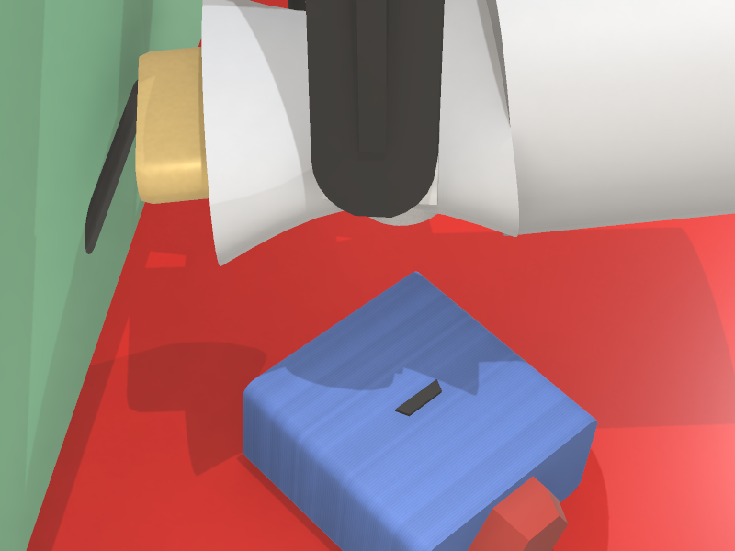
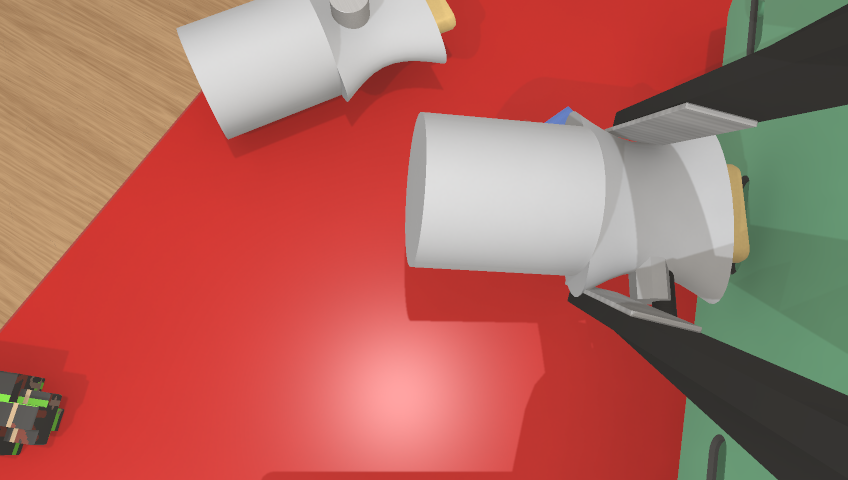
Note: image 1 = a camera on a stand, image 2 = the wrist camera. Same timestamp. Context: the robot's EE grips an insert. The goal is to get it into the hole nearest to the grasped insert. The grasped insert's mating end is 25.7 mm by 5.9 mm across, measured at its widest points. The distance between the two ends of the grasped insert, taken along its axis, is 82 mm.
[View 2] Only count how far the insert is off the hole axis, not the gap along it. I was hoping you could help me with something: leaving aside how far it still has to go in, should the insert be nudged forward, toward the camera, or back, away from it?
back
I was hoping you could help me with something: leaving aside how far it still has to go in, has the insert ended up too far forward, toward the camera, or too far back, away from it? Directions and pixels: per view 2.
forward
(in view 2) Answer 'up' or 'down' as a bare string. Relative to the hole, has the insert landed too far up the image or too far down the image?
up
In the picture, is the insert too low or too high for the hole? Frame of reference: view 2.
It's too high in the picture.
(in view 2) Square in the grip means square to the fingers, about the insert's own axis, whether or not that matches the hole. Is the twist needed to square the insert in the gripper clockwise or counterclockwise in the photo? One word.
clockwise
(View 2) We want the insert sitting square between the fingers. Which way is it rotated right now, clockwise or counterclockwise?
Right now it's rotated counterclockwise, by 19.0°.
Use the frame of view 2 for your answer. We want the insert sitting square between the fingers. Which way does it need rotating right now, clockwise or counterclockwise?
It needs rotating clockwise, by 19.0°.
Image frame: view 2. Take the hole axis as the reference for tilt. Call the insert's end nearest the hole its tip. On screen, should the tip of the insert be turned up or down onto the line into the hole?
down
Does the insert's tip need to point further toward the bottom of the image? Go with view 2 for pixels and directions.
Yes
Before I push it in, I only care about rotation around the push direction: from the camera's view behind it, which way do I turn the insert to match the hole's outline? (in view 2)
Counterclockwise
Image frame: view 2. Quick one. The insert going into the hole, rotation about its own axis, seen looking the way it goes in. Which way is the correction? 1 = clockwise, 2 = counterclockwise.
2
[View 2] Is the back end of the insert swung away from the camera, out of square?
No
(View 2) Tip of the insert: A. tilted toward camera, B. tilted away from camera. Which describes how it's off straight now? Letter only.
B
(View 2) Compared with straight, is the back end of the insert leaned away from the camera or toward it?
Toward the camera
